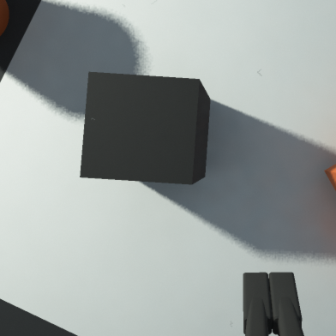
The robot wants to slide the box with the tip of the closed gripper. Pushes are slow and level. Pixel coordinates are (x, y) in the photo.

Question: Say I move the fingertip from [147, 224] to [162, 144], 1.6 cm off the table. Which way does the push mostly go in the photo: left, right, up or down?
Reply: up

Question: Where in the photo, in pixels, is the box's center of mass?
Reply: [155, 132]

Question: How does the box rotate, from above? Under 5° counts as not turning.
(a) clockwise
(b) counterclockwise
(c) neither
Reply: c
